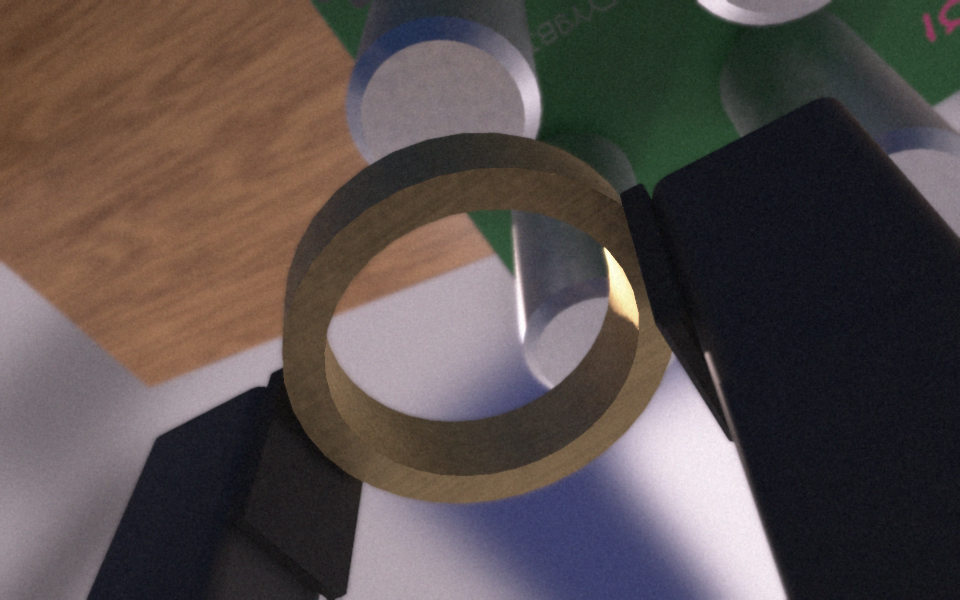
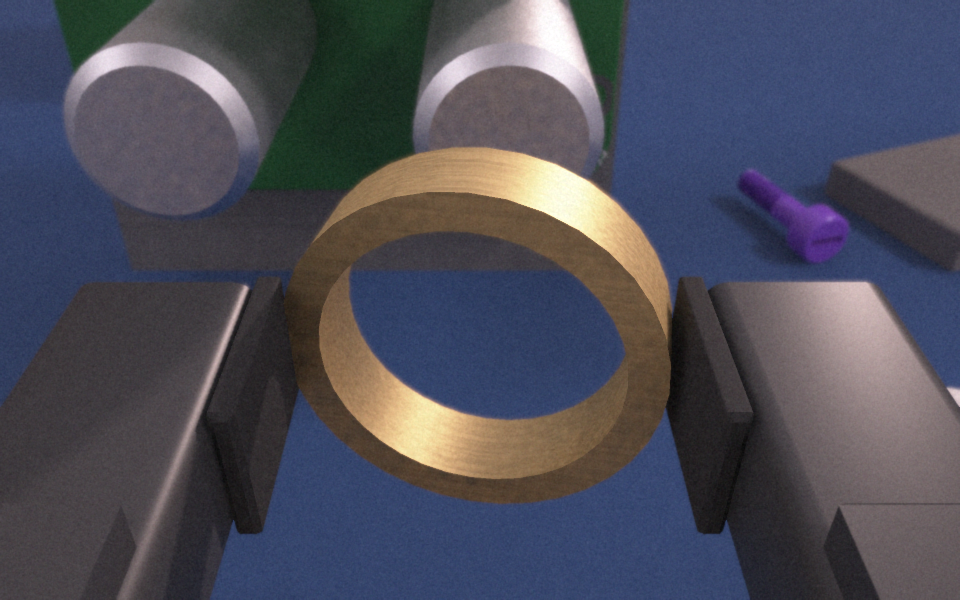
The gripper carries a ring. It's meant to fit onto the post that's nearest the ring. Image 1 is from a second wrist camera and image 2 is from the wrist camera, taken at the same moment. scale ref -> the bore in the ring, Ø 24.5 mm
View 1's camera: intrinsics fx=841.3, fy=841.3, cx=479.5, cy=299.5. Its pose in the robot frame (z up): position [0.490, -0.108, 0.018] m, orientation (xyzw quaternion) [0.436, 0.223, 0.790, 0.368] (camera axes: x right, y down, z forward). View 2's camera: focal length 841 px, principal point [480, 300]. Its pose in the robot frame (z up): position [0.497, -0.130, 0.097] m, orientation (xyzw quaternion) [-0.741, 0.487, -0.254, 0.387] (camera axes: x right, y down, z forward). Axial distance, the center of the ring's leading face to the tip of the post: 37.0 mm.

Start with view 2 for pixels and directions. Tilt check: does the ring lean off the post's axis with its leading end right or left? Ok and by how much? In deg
Right, 11 deg
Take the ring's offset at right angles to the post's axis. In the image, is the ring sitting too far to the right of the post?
No
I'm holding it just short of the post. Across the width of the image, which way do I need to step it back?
To the right.
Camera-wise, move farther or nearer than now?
Farther
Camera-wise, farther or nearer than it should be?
Nearer
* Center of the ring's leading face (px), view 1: [470, 305]
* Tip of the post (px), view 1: [443, 120]
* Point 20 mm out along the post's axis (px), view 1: [438, 206]
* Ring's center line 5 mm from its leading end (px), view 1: [480, 337]
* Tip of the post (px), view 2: [508, 144]
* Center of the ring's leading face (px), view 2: [487, 312]
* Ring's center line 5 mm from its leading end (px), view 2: [475, 348]
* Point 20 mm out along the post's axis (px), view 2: [514, 226]
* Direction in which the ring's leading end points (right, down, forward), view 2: [0.20, -0.57, 0.80]
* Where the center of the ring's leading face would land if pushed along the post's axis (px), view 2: [485, 134]
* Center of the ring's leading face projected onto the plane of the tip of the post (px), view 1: [469, 117]
